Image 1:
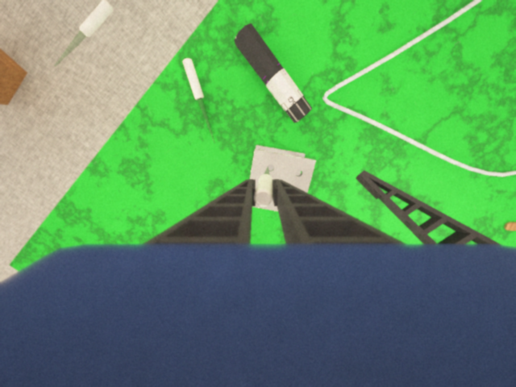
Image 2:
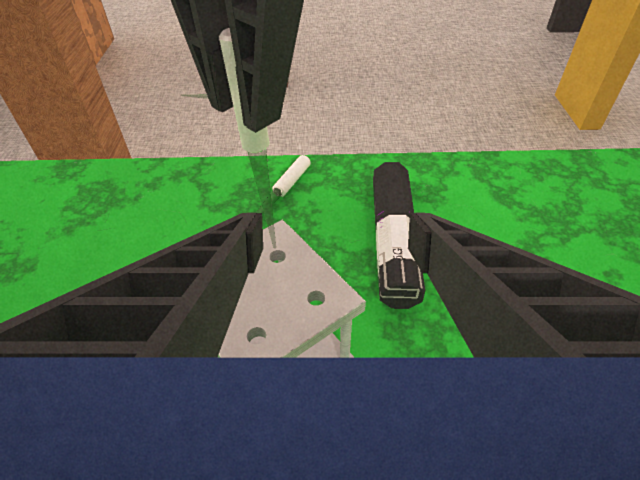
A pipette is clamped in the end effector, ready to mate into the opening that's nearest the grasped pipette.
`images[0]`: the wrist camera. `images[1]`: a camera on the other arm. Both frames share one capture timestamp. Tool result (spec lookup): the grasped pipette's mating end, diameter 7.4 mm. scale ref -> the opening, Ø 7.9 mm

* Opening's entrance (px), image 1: x=270, y=168
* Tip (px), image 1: x=267, y=167
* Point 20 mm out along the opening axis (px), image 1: x=271, y=172
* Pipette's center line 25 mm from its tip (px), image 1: x=267, y=172
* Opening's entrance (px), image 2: x=277, y=256
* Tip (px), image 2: x=274, y=247
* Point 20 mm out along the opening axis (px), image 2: x=273, y=226
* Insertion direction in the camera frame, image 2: [0.01, 0.68, 0.73]
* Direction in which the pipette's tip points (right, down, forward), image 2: [0.06, 0.71, 0.70]
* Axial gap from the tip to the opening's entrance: 3 mm
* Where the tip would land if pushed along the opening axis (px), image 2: x=275, y=251
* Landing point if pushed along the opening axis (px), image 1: x=267, y=166
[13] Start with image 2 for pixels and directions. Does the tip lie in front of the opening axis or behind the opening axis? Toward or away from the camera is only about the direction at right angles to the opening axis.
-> Behind
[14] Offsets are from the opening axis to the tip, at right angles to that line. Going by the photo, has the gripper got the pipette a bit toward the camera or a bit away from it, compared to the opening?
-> A bit away from the camera, 3 mm.
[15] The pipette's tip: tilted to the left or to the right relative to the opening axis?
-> Right
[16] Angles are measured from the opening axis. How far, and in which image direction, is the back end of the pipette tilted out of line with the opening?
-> 2° to the left
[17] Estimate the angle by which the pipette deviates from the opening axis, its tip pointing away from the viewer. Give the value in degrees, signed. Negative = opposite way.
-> -3
